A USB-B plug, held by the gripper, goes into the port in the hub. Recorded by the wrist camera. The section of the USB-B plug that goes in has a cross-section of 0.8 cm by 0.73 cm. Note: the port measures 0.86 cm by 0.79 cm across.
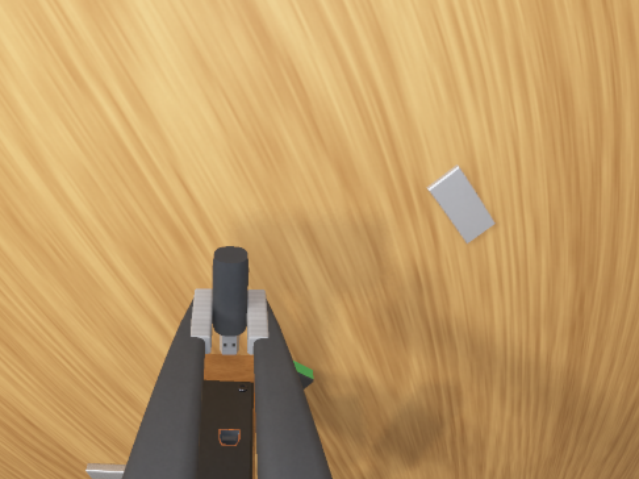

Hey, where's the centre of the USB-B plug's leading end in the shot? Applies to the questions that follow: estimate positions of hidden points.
(229, 348)

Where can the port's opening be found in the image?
(229, 437)

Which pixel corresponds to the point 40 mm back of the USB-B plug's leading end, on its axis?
(230, 268)

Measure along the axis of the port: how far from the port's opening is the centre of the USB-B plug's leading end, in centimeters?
4.24 cm

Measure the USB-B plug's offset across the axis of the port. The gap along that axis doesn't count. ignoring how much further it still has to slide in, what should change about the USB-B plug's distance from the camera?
make it closer

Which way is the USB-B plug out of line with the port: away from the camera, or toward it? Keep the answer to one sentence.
It is out of line away from the camera.
